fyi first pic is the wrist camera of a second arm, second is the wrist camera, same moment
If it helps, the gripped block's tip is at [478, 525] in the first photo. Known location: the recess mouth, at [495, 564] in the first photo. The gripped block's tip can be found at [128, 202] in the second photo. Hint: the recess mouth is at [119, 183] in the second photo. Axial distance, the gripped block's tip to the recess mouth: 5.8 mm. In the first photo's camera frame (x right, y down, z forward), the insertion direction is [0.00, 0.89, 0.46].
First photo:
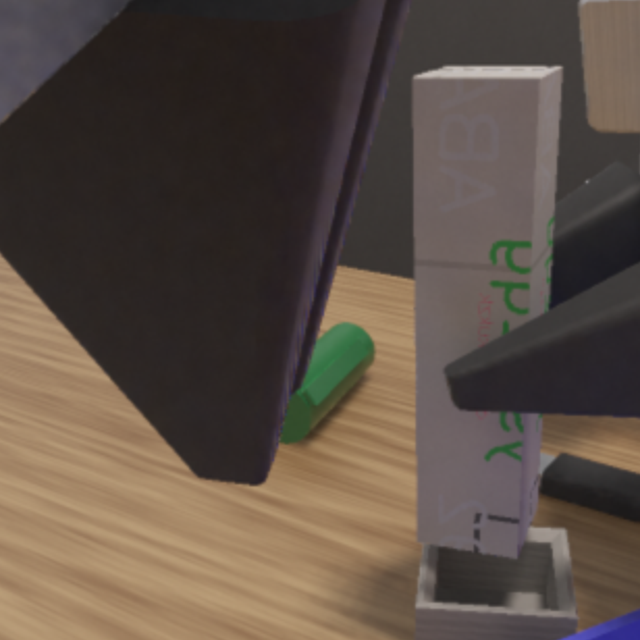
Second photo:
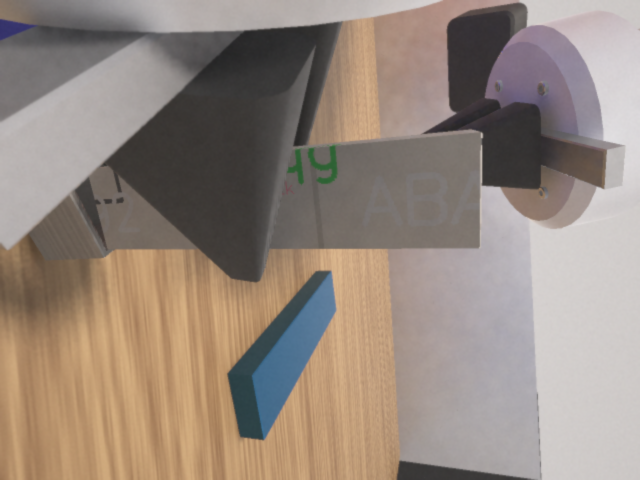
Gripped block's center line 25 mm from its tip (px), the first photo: [481, 416]
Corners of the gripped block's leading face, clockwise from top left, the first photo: [444, 494], [537, 508], [517, 559], [416, 542]
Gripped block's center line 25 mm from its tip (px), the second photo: [205, 198]
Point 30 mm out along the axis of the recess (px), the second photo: [208, 173]
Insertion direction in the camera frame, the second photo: [-0.95, 0.05, 0.32]
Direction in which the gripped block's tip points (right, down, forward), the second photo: [-0.95, 0.02, 0.32]
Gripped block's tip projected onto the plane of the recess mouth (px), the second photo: [111, 203]
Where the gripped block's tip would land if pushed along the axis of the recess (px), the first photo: [477, 548]

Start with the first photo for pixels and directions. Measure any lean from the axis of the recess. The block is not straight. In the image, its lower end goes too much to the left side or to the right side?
right

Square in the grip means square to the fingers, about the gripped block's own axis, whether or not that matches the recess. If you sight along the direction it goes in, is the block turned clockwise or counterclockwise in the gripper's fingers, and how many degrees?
Clockwise, 27 degrees

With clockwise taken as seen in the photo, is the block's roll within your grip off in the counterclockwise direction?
No

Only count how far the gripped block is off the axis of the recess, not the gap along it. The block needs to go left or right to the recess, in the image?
Right

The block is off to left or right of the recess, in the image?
Left

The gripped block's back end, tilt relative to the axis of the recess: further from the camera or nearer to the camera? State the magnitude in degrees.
1° further

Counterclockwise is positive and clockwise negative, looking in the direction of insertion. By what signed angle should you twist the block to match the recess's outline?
+14°

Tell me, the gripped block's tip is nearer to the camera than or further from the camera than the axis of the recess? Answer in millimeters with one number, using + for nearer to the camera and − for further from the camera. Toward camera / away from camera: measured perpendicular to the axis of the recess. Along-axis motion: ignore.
-5.3

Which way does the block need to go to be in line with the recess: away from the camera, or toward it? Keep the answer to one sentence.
It needs to go toward the camera.

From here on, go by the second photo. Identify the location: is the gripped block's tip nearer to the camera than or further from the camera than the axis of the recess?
Nearer

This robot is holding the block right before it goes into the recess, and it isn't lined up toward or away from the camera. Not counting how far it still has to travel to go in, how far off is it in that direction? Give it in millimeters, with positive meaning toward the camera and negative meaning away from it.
+3.9 mm

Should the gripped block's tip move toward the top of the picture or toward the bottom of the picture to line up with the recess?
Up

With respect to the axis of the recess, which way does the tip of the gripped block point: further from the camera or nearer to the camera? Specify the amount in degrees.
0°
